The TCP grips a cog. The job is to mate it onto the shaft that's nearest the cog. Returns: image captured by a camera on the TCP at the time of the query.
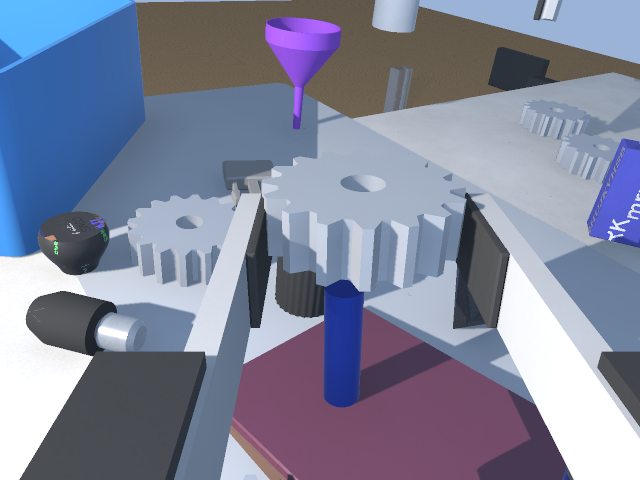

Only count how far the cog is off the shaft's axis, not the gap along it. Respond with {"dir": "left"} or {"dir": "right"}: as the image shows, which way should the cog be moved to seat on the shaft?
{"dir": "left"}
